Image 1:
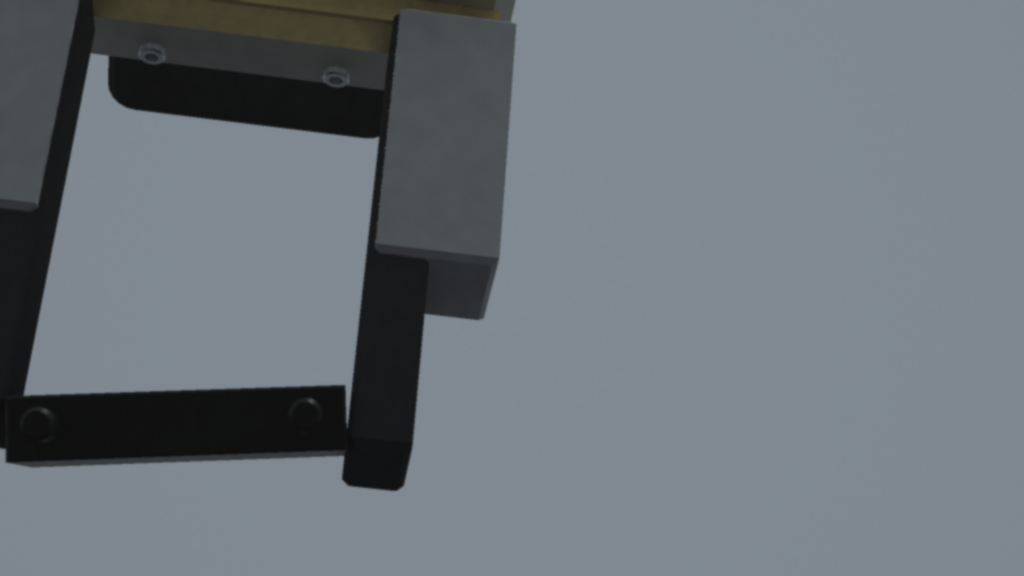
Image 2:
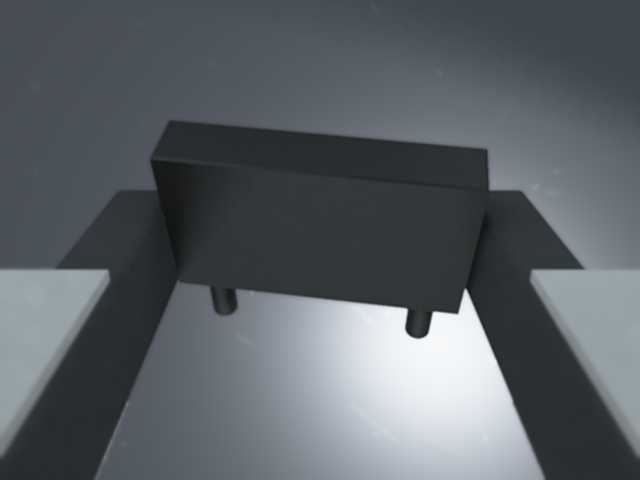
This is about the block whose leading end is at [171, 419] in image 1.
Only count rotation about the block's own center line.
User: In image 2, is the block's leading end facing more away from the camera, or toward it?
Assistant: Away

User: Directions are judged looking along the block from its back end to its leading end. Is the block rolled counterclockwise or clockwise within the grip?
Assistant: Clockwise
